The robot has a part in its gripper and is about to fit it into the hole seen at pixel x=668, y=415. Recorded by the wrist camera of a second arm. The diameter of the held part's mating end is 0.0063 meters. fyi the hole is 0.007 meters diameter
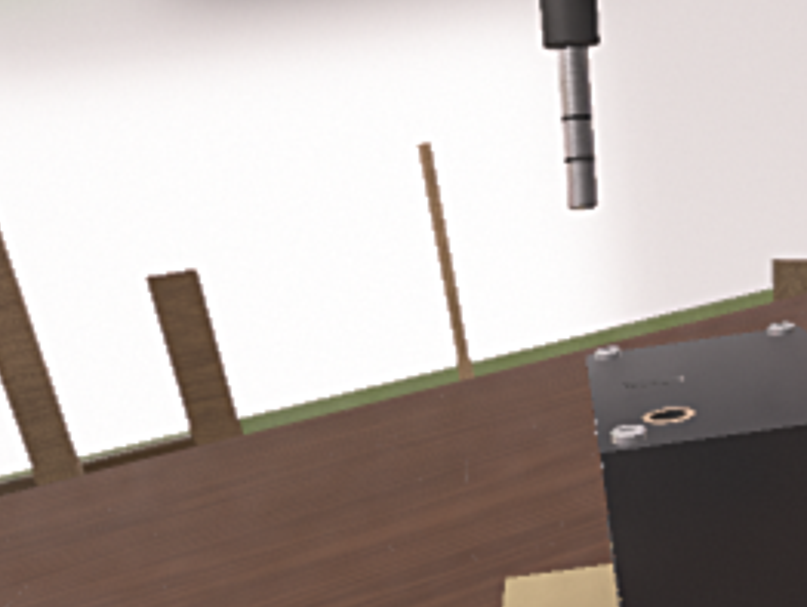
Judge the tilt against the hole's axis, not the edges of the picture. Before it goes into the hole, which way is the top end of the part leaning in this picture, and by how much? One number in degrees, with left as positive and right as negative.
-4°
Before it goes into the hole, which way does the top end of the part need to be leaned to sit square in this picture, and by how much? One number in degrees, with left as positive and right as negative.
4°
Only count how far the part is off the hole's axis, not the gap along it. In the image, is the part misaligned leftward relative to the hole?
Yes
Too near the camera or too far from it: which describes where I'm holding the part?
Too far from it.
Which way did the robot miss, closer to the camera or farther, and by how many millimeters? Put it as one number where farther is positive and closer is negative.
+25.3 mm
